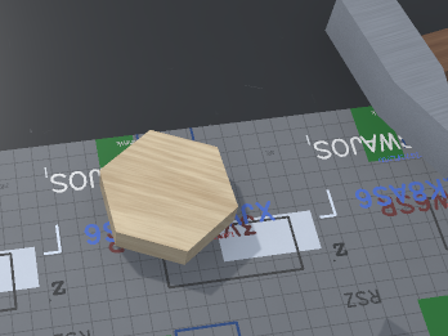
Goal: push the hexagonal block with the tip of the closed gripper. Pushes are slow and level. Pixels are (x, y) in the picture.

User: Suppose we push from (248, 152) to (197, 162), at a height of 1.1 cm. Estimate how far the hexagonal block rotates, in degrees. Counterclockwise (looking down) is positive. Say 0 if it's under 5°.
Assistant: 20
